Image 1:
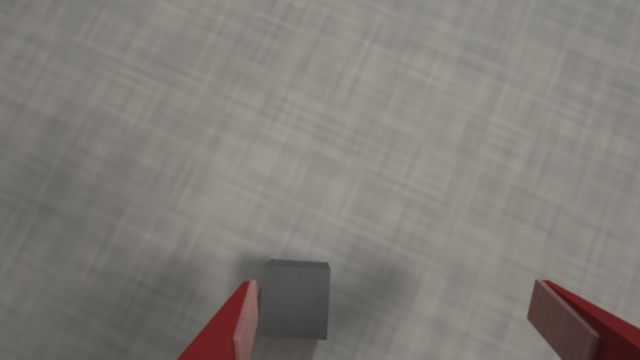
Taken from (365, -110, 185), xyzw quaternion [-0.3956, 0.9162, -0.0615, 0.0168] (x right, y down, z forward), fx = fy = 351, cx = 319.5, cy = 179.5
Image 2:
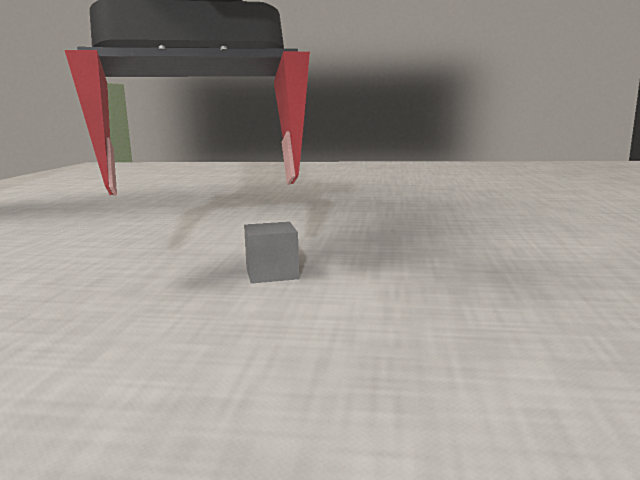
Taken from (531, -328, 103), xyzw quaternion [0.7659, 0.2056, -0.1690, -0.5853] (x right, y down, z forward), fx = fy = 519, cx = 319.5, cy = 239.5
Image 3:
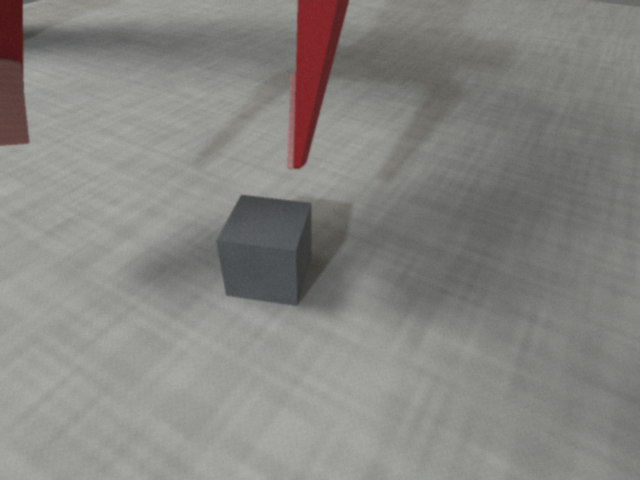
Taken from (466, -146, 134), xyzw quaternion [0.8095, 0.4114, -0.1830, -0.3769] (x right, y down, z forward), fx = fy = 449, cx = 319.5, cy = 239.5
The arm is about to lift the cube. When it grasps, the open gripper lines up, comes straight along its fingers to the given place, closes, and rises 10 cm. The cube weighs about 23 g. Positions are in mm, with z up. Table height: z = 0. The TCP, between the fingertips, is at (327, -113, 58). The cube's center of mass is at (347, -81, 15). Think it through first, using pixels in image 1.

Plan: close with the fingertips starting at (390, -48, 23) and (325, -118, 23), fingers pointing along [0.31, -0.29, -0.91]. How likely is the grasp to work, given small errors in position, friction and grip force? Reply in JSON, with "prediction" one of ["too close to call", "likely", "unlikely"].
Open fingertips: (174, 279) and (388, 277)
Their height above the table: 23 mm
Way in: clear.
The fingers overlap it by 11 mm from their tips.
Width at the pads: 29 mm
Once gripped, the pads press on it head-on.
Weight: about 23 g
Center of mass: (296, 295)
The pads can hold that.
Answer: {"prediction": "likely"}
